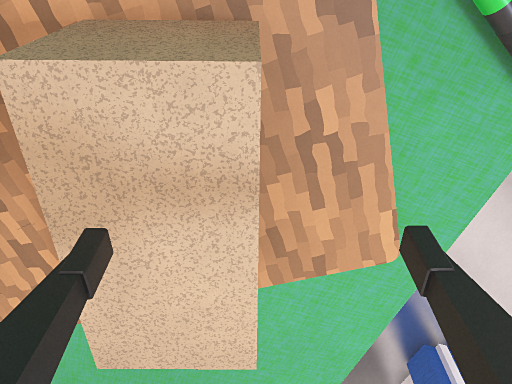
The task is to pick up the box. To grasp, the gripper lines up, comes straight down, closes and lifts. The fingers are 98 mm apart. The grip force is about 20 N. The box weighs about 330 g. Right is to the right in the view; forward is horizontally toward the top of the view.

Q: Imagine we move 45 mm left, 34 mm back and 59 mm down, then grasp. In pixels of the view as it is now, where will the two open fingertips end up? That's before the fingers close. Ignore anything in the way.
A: (71, 220) and (262, 218)

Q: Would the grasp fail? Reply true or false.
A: false
